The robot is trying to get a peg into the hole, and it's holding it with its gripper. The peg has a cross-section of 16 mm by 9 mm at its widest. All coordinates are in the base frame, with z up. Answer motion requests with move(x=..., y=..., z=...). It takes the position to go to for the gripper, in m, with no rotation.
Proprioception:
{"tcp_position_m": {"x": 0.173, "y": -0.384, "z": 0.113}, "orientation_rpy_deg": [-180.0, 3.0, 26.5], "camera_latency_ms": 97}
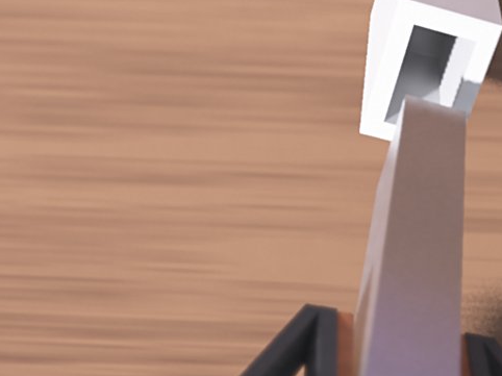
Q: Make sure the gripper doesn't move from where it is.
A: move(x=0.173, y=-0.384, z=0.113)
